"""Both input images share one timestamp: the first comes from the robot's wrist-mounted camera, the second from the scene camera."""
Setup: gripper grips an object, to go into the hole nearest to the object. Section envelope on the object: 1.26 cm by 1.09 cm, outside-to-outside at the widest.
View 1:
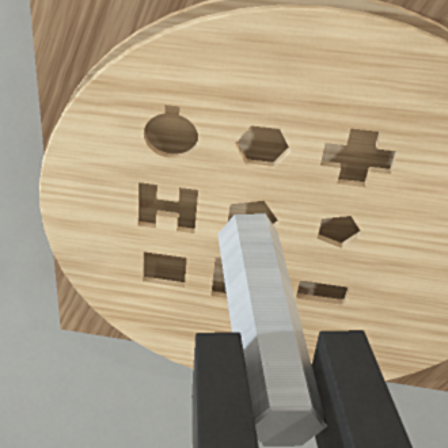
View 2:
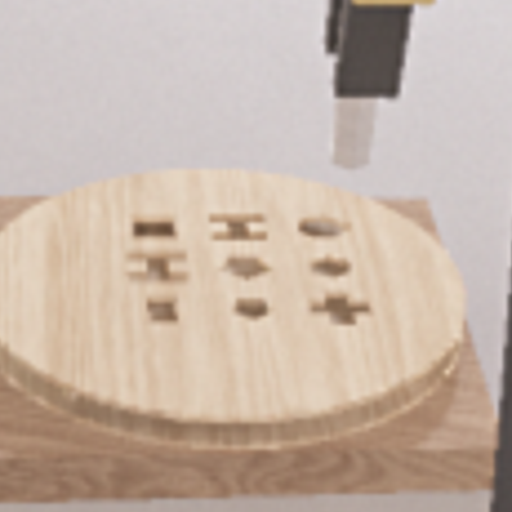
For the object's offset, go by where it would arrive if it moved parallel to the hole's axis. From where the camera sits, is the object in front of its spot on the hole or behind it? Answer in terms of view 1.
in front

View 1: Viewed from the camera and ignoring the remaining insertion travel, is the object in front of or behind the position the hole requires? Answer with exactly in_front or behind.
in_front

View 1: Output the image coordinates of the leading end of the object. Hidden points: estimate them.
[247, 232]

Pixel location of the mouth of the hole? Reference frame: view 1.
[262, 147]

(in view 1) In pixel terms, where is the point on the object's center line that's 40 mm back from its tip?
[282, 407]

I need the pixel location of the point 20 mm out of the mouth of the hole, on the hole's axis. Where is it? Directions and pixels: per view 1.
[260, 198]

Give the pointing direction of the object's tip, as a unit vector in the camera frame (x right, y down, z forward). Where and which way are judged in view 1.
[-0.01, -0.58, 0.81]

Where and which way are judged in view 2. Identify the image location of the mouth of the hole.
[330, 266]

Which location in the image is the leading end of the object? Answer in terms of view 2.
[348, 158]

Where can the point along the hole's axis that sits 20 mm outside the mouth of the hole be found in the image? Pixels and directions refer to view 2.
[335, 207]

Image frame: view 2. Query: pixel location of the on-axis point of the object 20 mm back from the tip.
[355, 104]

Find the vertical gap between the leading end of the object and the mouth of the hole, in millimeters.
34.8 mm

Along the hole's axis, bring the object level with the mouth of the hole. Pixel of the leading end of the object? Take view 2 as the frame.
[339, 262]

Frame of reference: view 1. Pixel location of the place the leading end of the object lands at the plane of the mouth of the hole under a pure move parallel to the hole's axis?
[254, 136]

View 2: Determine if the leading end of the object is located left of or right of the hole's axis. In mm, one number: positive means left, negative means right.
-2.7

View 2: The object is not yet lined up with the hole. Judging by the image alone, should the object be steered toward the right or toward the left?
Toward the left
